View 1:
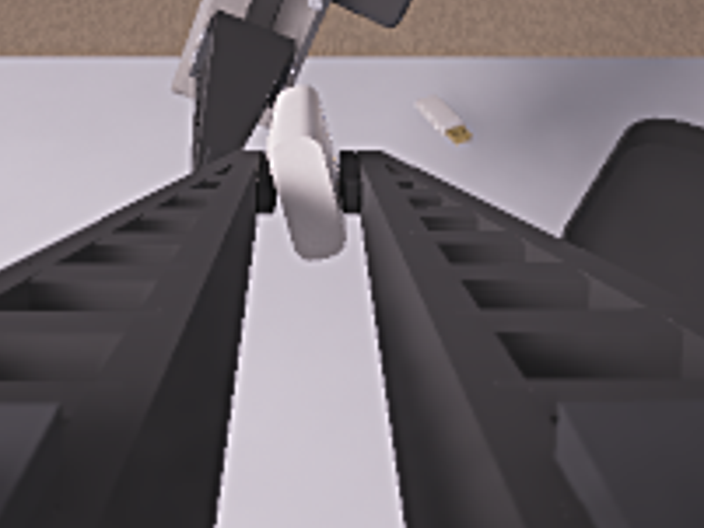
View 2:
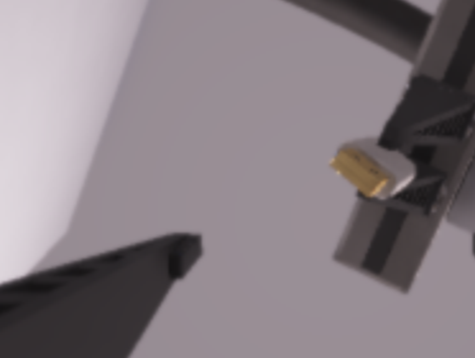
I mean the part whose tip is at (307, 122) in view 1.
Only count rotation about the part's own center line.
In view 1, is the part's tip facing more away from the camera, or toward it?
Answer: Away
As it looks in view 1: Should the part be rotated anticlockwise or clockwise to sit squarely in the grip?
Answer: Clockwise
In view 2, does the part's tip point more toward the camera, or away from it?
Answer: Toward
